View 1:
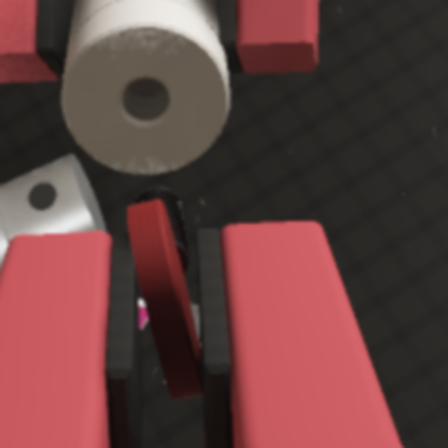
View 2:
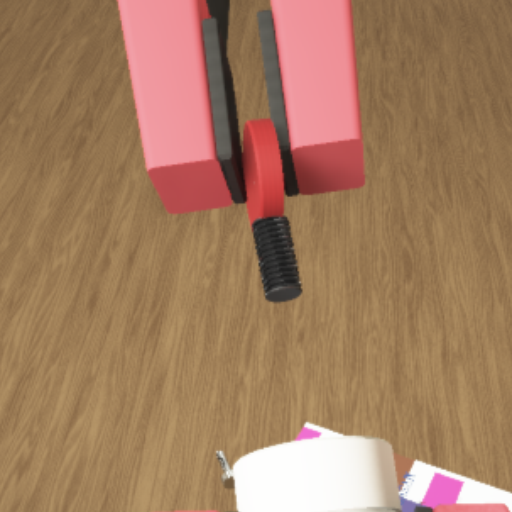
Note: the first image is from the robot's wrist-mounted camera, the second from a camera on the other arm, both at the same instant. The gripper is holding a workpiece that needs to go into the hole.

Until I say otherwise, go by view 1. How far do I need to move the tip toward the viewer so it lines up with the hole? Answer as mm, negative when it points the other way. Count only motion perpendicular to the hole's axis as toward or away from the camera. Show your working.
View 1: tip at (156,207), hole at (145,101)
View 2: tip at (284,295), hole at (312,455)
Let g be the gap along the axis, d the offset away from view 1's camera, and s the offset to the right in view 1
s ≈ 1.1 mm
In view 1 it looks 10.5 mm out along the axis: 0.43 g + 0.9 d - 0.01 s = 10.5
In view 2 it looks 20.4 mm out along the axis: 0.98 g - 0.2 d - 0.02 s = 20.4
Solving: g = 21.2 mm, d = 1.6 mm
Answer: 1.6
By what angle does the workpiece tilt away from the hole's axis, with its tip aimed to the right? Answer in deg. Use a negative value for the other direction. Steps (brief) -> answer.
Tip at (156,207)
20 mm back along its center line: (170,324)
If it were straight, that would be at (157,324)
The difference has a component of 13.5 px to the right
At about 11.72 px/mm, that's 13.5 / 11.72 = 1.2 mm
Its rear end leans asin(1.2 / 20) = 3° that way, so its tip points to the left
Answer: -3
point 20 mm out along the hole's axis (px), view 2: (292,298)
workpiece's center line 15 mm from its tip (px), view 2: (263,189)
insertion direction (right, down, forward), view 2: [0.14, 0.95, -0.27]
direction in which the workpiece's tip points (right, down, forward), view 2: [0.20, 0.94, -0.27]
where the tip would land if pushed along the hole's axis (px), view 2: (305,459)
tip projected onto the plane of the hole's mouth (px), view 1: (155,114)
